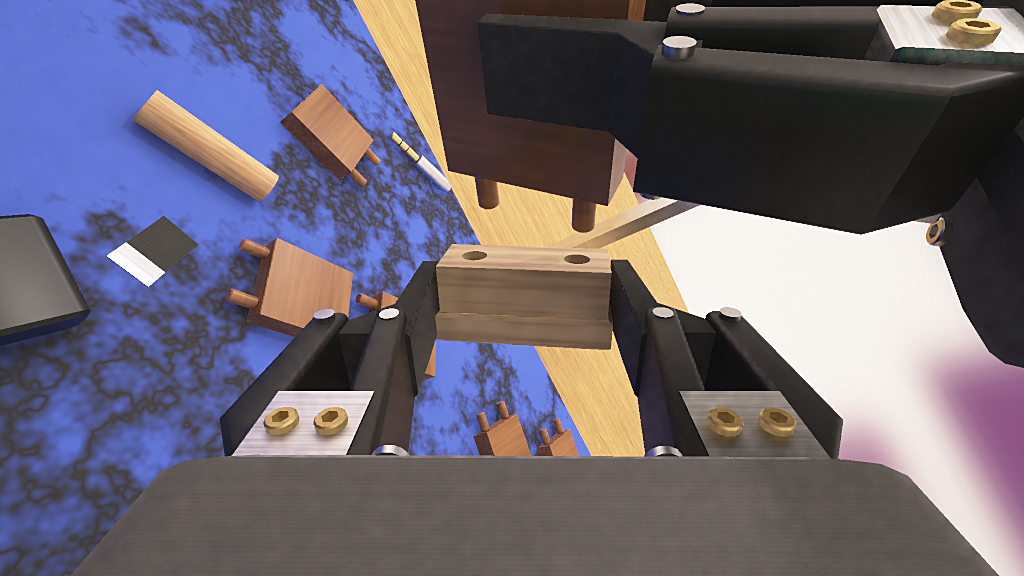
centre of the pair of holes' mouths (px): (525, 257)
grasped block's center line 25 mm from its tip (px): (531, 136)
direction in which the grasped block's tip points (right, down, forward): [0.07, 0.68, 0.73]
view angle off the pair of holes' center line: 68.5°
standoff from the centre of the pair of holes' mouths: 11 mm
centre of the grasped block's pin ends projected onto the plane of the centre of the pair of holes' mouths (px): (534, 250)
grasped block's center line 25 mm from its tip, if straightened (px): (534, 124)
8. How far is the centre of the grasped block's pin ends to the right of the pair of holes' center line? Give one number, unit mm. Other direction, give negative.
3
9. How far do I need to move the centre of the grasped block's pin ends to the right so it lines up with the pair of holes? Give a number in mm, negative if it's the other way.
-3
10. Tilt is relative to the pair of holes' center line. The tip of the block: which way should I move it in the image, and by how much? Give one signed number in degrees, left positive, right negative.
2.3°
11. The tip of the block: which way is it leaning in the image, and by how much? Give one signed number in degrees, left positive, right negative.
-2.3°
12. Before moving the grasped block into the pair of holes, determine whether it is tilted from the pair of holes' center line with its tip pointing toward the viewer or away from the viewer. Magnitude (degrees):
21.5° away
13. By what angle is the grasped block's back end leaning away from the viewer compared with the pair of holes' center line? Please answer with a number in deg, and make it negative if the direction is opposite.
-21.5
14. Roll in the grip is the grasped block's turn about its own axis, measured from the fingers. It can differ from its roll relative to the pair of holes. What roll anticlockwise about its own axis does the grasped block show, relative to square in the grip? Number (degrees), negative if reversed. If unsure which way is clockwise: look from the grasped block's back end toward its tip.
-5.6
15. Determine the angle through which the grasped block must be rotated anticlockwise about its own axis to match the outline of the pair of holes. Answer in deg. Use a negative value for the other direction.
19.2
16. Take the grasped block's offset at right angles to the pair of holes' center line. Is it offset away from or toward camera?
Away
